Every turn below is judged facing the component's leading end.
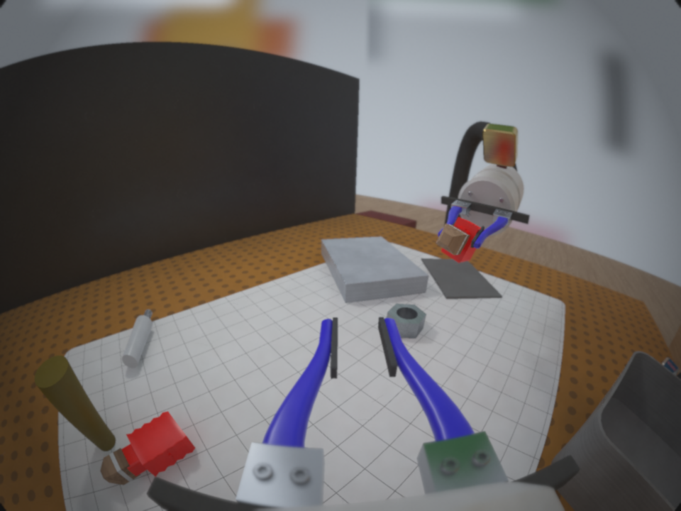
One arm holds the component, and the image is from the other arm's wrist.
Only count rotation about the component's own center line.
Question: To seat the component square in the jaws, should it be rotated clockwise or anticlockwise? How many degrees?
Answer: Anticlockwise, 15°

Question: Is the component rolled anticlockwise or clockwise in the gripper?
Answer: Clockwise
